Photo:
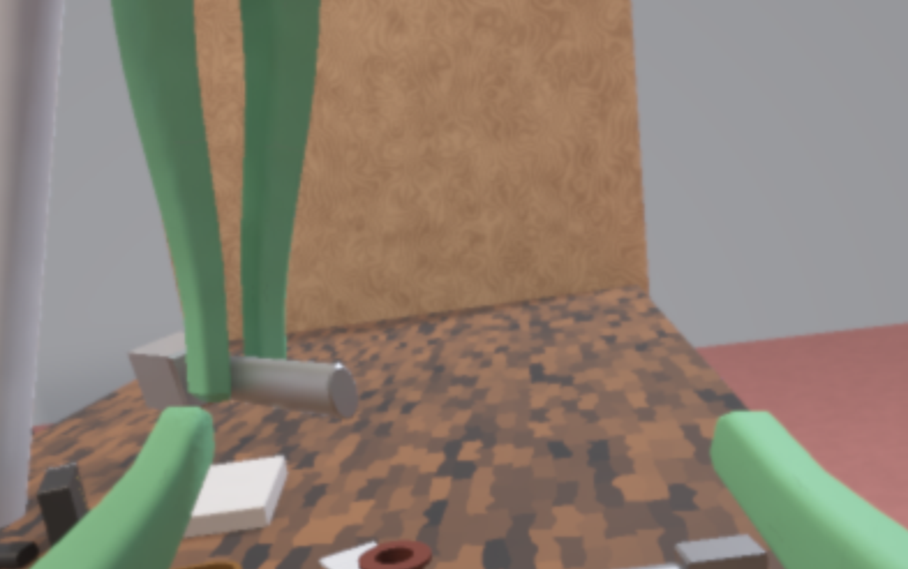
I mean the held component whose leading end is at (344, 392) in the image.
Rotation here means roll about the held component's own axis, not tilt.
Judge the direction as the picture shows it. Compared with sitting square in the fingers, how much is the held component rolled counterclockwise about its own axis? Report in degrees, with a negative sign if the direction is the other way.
17
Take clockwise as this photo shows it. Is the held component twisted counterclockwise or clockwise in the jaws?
Counterclockwise
